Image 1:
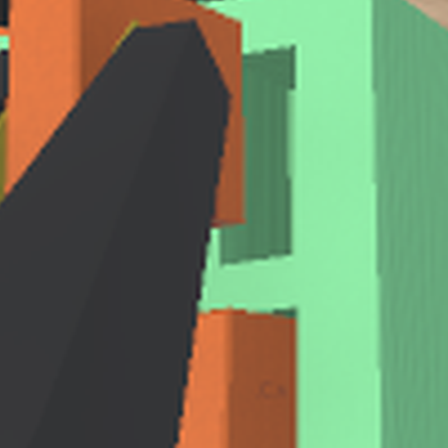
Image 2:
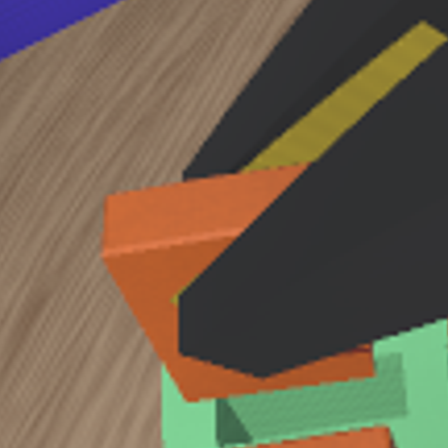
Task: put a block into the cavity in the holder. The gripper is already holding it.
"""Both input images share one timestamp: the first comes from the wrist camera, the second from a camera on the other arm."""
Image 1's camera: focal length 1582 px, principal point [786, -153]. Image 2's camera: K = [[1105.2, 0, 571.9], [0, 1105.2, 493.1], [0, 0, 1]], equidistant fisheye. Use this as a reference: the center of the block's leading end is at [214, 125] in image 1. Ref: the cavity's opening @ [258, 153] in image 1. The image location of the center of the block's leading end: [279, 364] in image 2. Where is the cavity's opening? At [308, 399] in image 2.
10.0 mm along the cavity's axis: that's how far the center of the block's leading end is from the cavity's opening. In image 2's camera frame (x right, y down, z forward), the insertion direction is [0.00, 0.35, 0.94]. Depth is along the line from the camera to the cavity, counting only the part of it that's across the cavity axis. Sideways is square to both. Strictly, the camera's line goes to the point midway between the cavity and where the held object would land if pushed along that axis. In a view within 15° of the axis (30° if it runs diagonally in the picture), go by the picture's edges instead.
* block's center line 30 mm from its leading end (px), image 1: [50, 81]
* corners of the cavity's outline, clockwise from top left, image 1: [222, 57], [295, 45], [296, 254], [219, 266]
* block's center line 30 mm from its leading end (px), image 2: [220, 212]
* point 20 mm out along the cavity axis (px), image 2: [267, 318]
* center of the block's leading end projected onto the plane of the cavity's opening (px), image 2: [299, 401]
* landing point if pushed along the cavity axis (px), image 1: [257, 142]
